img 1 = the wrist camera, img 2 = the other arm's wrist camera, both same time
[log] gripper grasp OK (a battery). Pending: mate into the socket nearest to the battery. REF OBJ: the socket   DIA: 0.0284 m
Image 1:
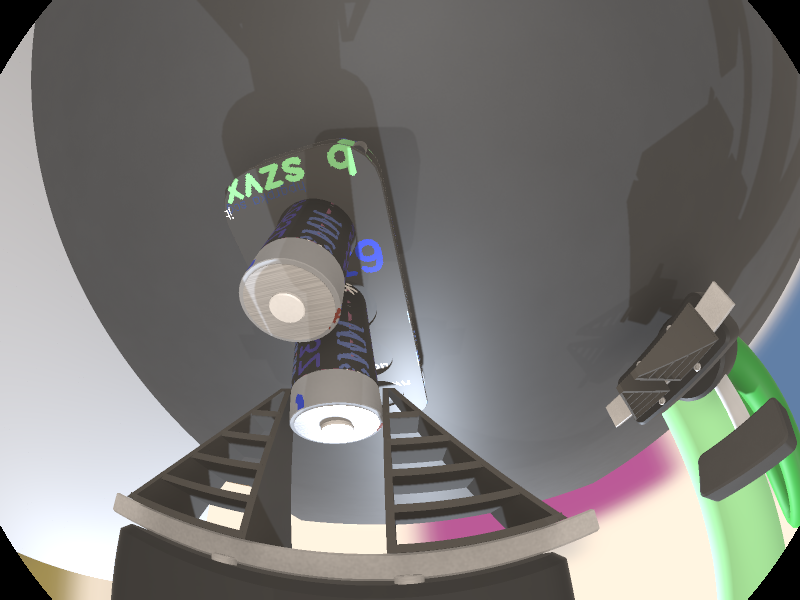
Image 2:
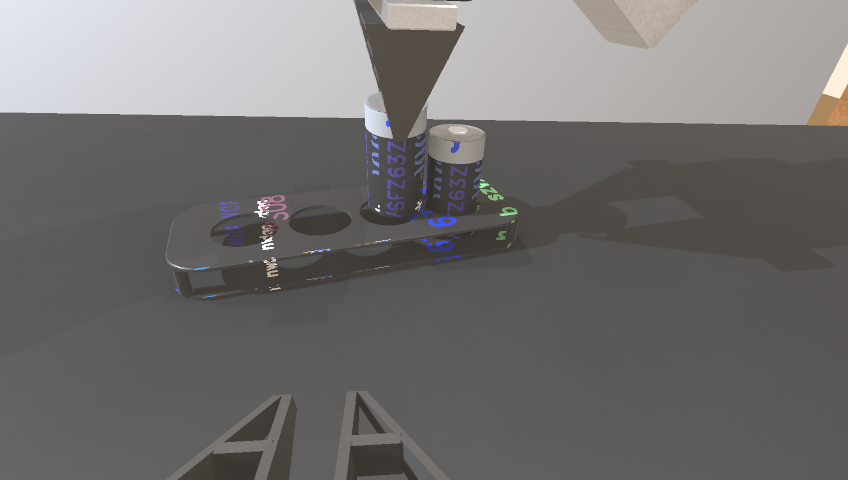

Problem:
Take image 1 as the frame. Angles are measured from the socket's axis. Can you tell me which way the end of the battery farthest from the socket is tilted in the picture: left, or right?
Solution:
Right
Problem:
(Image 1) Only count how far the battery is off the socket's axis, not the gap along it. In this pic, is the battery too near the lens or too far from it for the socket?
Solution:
Too near
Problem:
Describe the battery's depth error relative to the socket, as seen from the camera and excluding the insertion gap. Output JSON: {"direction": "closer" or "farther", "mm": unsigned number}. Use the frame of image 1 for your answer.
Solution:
{"direction": "closer", "mm": 2.4}
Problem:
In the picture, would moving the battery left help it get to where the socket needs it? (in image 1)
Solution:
No
